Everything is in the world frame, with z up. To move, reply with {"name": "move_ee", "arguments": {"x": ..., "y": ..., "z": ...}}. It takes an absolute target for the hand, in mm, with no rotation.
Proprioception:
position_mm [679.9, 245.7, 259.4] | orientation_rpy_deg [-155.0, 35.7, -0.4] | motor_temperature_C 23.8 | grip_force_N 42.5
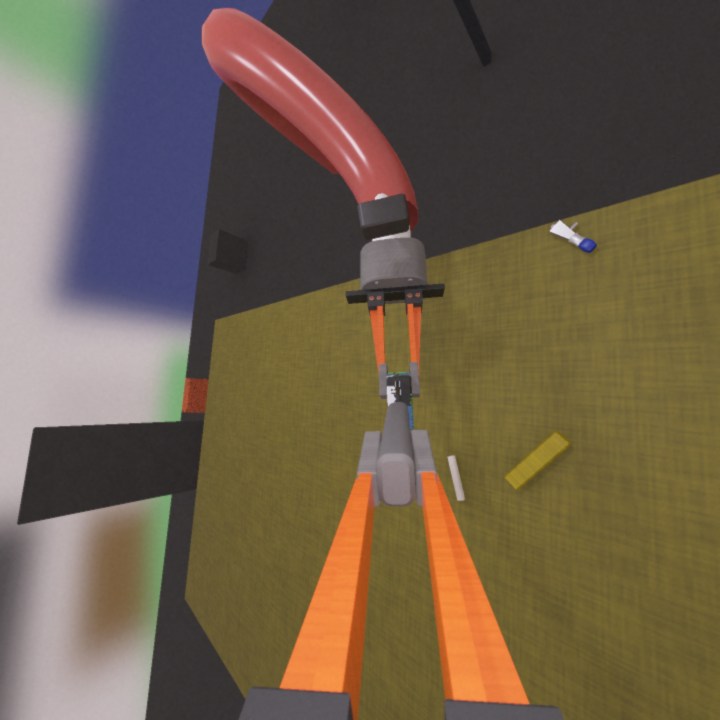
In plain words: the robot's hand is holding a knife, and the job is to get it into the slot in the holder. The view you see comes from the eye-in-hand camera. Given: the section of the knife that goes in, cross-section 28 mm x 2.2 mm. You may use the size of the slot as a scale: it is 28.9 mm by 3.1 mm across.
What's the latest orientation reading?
[-155.0, 35.7, -0.4]
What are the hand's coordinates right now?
[679.9, 245.7, 259.4]
